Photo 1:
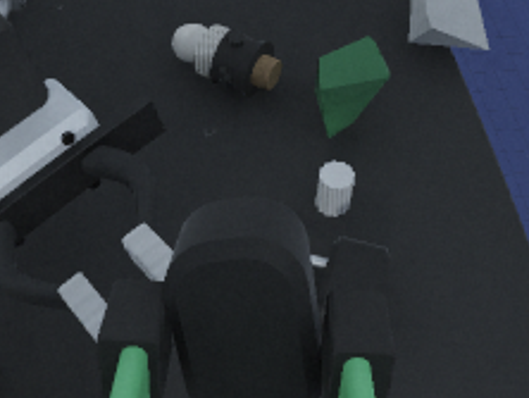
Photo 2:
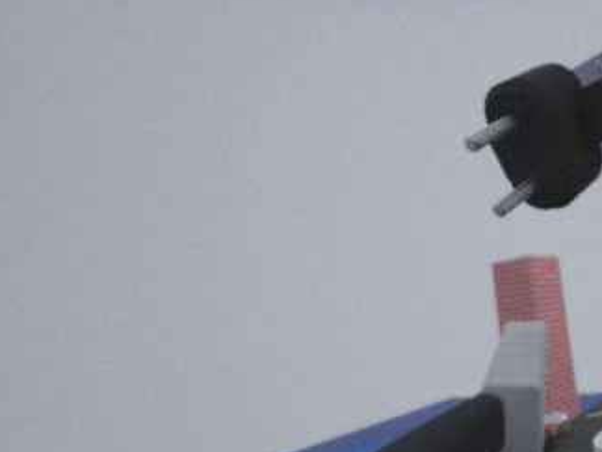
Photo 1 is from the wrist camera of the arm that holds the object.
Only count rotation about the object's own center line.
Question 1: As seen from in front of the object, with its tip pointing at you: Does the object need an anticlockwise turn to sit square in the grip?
yes
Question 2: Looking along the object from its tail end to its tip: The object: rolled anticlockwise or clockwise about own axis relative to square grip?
anticlockwise
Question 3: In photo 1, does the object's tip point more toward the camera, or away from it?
away
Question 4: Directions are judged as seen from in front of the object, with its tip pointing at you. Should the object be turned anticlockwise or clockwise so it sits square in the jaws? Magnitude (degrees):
anticlockwise, 12°
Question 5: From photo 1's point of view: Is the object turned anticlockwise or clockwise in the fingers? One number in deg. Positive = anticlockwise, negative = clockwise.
12
